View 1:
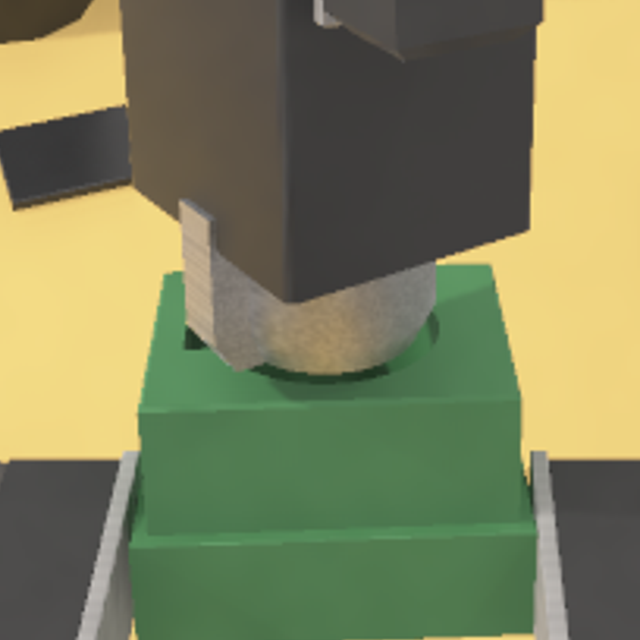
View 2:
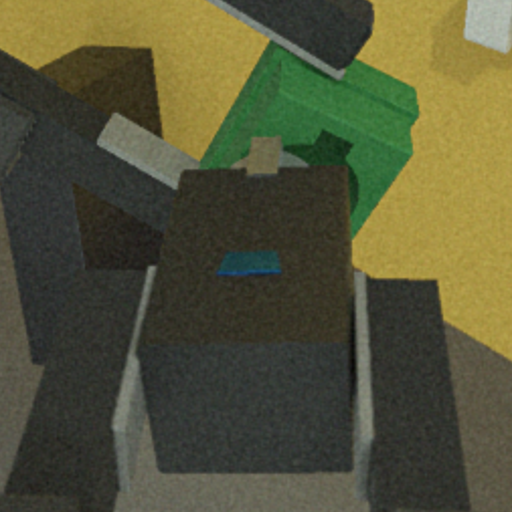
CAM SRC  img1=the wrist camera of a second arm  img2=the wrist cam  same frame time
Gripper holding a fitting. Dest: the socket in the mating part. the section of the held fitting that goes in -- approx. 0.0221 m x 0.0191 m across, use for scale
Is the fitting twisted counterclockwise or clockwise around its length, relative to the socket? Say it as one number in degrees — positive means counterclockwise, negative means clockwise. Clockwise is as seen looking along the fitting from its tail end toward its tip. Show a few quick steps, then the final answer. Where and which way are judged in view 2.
Across its tip, its midline runs from (229, 189) to (317, 186)
Matched to the socket, that would run from (234, 169) to (312, 206)
So it's rolled about 32° counterclockwise
=> +32

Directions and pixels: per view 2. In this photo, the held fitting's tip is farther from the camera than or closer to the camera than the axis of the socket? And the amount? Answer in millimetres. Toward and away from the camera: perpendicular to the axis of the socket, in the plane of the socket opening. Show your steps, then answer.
View 2: tip at (273, 188), socket at (302, 191)
View 1: tip at (328, 328), socket at (329, 328)
Let g be the gap along the axis, d the offset away from view 2's camera, and s the offset to the right in view 2
s ≈ -5.3 mm
In view 2 it looks -0.5 mm out along the axis: 0.56 g + 0.83 d + 0.02 s = -0.5
In view 1 it looks 0.0 mm out along the axis: 0.88 g + 0.2 d + 0.42 s = 0.0
Solving: g = 3.1 mm, d = -2.6 mm
=> 2.6 mm closer

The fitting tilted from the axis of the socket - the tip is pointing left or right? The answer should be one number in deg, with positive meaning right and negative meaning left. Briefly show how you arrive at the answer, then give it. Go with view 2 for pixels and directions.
Tip at (273, 188)
50 mm back along its center line: (250, 390)
If it were straight, that would be at (258, 391)
The difference has a component of 7.7 px left
At about 7.34 px/mm, that's 7.7 / 7.34 = 1.0 mm
Its tail end leans asin(1.0 / 50) = 1° that way, so its tip points right
=> +1

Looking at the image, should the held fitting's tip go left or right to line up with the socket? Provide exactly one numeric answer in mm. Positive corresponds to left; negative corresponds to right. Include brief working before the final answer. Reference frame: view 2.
Tip at (273, 188), socket at (302, 191)
Gap along the axis ≈ 3.1 mm
Pushed straight in, it lands at (274, 178)
Its miss has a component of 29.2 px left
Scale that way ≈ 5.55 px/mm
Offset = 29.2 / 5.55 = 5.3 mm
=> -5.3

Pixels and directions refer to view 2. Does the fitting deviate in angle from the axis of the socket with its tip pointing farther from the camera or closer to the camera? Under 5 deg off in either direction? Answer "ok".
ok
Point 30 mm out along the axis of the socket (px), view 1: (320, 16)
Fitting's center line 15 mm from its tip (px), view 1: (325, 172)
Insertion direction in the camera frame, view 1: [0.01, 0.92, 0.39]
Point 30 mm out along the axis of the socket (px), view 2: (299, 298)
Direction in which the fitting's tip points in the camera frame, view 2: [0.06, -0.51, 0.86]
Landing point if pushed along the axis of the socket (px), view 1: (329, 359)
